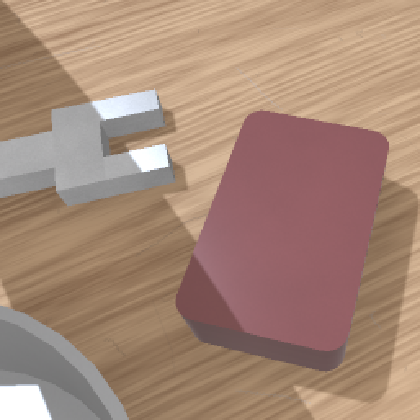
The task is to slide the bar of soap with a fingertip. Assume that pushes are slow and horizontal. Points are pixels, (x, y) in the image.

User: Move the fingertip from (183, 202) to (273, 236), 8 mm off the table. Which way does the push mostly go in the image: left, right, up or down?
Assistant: right

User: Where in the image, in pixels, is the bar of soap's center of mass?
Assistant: (292, 233)

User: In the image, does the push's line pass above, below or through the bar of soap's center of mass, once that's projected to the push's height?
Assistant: Through it

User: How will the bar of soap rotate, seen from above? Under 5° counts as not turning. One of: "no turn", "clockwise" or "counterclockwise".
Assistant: no turn
